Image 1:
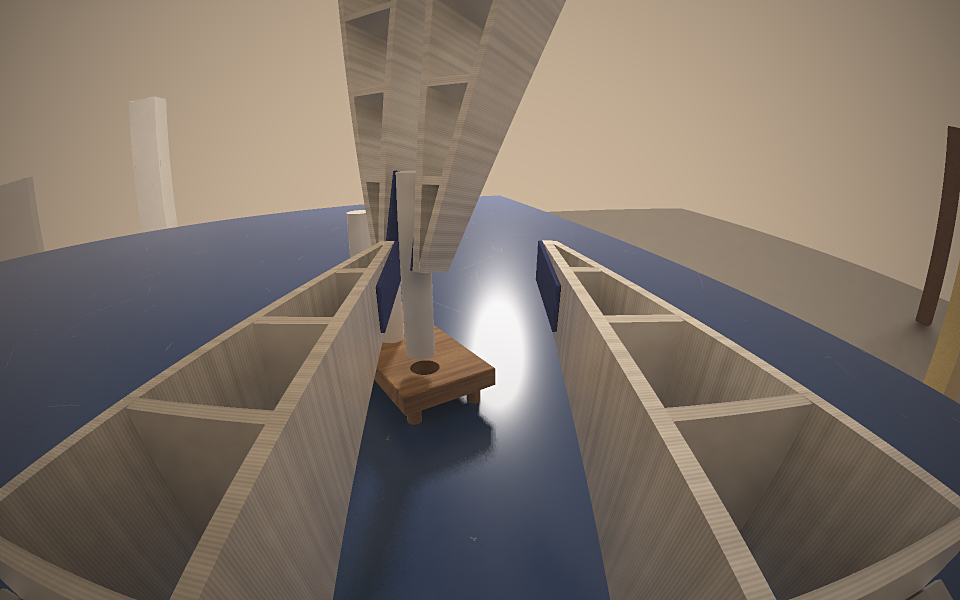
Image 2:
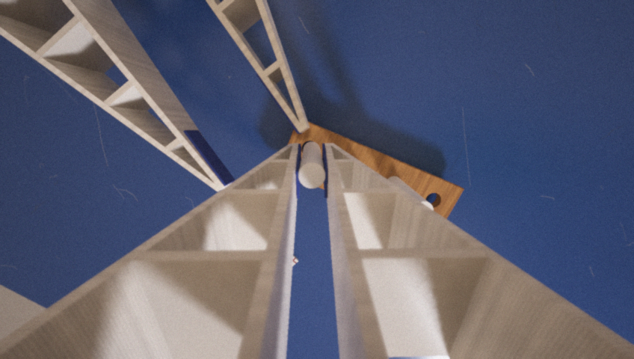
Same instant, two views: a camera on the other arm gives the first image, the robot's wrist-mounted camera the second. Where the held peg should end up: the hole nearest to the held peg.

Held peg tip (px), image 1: (420, 352)
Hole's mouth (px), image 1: (424, 367)
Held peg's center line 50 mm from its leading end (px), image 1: (413, 204)
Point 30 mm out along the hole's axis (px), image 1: (420, 284)
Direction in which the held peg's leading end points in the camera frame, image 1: [0.01, 0.93, 0.36]
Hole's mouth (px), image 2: (309, 149)
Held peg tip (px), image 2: (311, 150)
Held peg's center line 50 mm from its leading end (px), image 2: (311, 169)
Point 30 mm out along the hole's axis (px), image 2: (309, 158)
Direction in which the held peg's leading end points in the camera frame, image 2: [-0.02, -0.26, 0.96]
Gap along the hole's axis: 5.6 mm
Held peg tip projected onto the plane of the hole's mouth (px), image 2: (311, 148)
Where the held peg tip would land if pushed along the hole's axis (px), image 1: (421, 366)
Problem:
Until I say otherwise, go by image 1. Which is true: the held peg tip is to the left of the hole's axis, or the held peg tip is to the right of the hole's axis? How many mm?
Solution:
Left, 1.1 mm
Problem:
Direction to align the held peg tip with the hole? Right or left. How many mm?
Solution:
Right, 1.1 mm
